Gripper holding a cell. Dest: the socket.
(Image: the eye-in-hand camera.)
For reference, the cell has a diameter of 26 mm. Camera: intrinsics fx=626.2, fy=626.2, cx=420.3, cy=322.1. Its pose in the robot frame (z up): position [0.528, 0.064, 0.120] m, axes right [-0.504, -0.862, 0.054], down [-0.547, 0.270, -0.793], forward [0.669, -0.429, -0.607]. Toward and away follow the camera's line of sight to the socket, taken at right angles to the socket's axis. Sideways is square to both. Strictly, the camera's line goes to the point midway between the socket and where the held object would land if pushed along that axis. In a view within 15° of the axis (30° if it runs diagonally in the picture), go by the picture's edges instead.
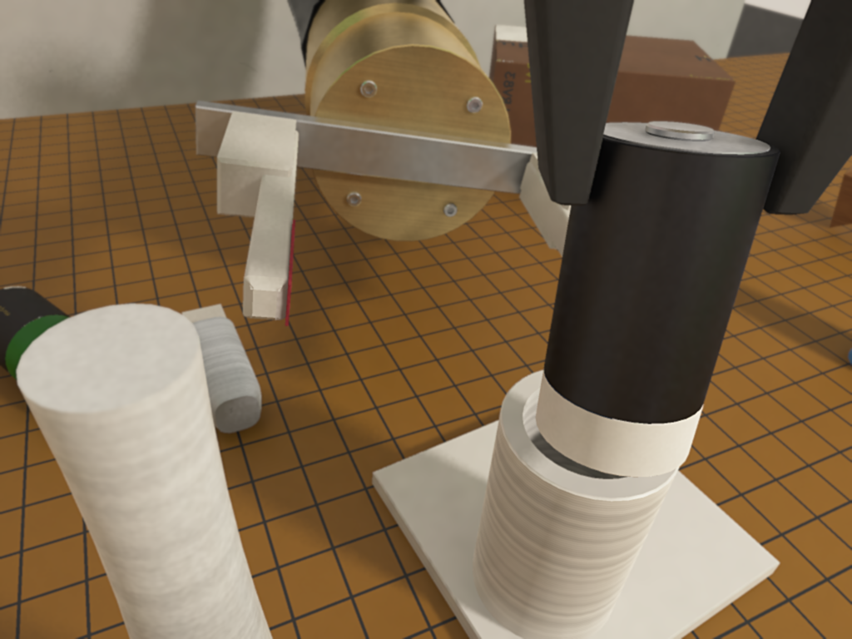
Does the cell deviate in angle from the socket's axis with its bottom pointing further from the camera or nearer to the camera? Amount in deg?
11 degrees nearer
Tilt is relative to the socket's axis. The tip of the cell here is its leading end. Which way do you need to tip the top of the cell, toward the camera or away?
toward
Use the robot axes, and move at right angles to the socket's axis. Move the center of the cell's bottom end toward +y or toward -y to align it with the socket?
-y
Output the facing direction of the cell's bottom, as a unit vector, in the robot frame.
[-0.17, 0.11, -0.98]
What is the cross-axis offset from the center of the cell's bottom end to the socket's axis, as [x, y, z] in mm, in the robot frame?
[11.1, -9.6, 0.0]
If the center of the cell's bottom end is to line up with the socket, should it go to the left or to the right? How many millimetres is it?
3.7 mm left
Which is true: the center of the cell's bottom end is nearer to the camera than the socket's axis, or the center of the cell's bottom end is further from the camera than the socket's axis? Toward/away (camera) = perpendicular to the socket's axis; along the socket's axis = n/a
nearer
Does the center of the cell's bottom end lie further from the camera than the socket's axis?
no
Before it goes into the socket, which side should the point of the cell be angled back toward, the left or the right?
It should be angled back toward the left.
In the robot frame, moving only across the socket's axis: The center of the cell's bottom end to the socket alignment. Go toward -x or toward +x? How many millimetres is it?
11.1 mm +x
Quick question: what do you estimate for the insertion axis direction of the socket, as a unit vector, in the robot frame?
[0.00, 0.00, -1.00]
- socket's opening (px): [589, 425]
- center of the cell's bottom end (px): [609, 429]
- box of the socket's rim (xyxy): [522, 379, 658, 478]
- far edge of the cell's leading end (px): [621, 395]
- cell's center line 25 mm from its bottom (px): [640, 299]
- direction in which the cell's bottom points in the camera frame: [-0.06, 0.90, 0.43]
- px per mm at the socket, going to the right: 5.1
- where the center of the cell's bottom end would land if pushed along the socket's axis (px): [592, 481]
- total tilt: 12 degrees
